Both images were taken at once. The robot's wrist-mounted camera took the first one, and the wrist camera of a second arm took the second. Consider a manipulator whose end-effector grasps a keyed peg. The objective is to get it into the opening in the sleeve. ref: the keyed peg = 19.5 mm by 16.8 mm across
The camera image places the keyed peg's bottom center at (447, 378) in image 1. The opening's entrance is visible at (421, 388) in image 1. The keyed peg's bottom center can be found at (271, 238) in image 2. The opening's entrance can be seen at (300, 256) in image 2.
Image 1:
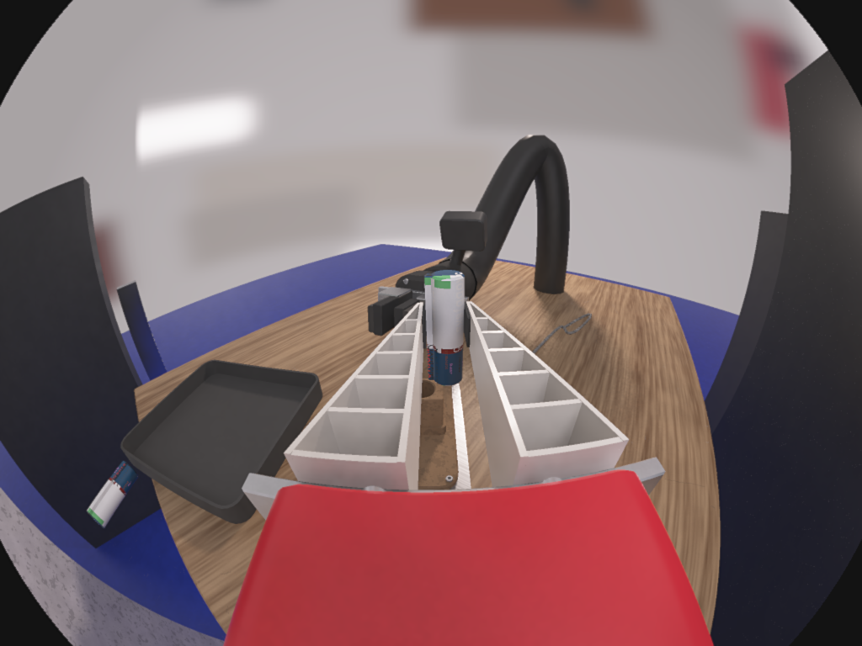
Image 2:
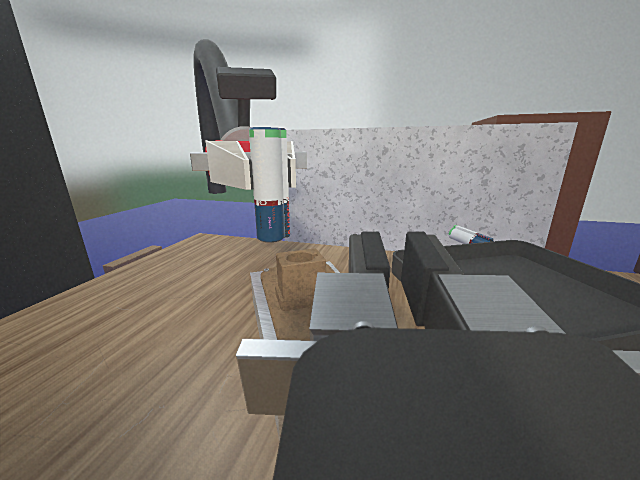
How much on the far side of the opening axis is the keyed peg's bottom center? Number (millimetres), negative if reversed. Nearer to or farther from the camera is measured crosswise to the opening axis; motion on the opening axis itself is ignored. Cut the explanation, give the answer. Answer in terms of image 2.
3.0

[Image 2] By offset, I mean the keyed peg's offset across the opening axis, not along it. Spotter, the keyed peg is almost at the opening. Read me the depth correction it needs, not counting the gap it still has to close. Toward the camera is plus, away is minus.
+3.0 mm

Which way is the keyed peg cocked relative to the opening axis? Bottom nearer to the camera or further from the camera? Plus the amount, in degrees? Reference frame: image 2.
0 degrees

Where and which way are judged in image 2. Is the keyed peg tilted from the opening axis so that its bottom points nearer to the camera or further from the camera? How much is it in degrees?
0 degrees
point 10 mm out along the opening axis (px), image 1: (420, 375)
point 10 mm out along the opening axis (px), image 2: (299, 241)
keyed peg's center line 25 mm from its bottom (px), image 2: (268, 197)
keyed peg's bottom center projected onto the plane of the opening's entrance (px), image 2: (272, 256)
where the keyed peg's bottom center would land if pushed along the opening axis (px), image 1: (447, 394)
